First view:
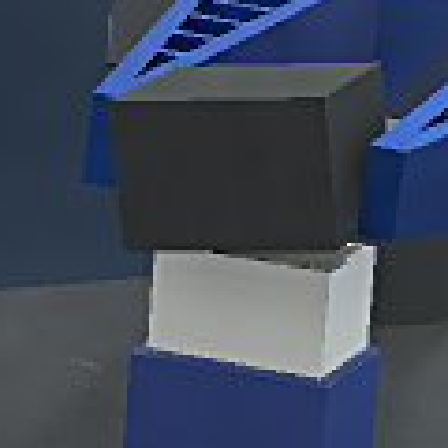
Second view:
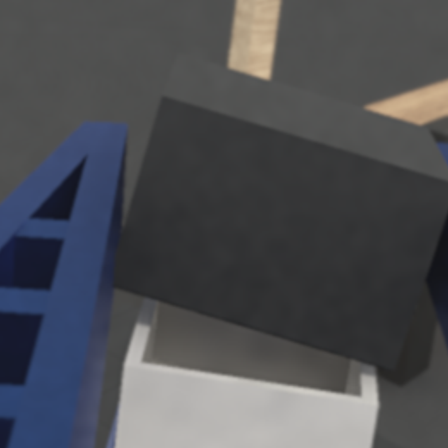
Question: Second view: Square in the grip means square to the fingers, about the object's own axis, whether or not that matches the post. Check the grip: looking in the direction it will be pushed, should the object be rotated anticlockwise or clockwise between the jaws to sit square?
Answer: It should be rotated anticlockwise between the jaws.
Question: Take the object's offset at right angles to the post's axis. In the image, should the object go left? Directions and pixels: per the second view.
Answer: No
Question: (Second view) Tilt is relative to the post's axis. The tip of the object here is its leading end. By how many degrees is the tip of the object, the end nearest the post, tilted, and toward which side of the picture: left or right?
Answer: 9° to the left
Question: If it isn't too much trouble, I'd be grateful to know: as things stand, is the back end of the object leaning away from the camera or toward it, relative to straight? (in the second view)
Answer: Away
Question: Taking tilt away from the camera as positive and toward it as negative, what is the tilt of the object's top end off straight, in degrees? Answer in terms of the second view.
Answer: +5°
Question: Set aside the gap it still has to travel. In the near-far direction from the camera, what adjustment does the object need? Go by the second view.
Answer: Move it nearer the camera.
